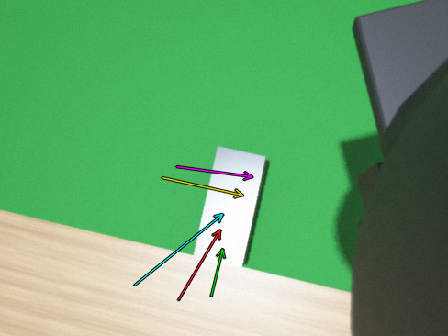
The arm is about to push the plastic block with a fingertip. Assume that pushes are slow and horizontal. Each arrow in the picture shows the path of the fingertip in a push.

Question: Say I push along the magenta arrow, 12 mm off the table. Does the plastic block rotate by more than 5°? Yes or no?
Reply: Yes
